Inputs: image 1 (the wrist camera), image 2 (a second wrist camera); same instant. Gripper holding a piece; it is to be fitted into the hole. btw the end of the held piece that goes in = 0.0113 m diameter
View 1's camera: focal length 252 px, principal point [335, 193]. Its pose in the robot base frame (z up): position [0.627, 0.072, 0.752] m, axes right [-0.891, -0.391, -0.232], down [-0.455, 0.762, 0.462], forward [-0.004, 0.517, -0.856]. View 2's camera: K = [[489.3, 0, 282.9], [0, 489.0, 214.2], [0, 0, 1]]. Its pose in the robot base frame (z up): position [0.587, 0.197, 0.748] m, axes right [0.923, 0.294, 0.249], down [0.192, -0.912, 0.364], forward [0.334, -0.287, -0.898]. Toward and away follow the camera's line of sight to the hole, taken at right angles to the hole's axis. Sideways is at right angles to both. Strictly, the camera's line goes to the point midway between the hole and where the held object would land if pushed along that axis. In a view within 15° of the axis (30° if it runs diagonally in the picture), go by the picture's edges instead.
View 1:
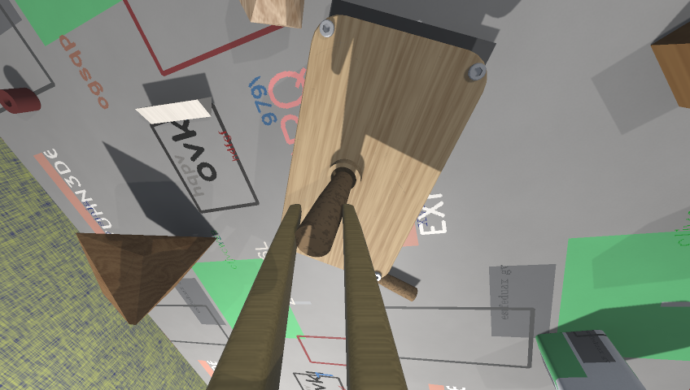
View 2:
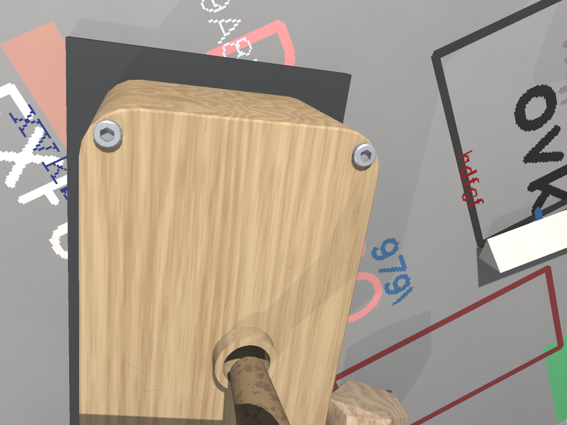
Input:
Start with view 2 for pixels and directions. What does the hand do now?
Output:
It's lined up and straight, so slide it straight in.
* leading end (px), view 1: [342, 180]
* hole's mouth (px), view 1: [343, 179]
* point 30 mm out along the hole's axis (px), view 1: [326, 213]
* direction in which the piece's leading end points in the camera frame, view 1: [0.23, -0.46, 0.86]
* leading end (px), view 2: [247, 371]
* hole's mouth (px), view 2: [246, 365]
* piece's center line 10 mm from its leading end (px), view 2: [255, 400]
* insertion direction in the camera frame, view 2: [-0.25, -0.36, 0.90]
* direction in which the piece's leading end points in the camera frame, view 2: [-0.25, -0.36, 0.90]
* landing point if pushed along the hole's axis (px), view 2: [246, 366]
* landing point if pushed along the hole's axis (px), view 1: [343, 178]
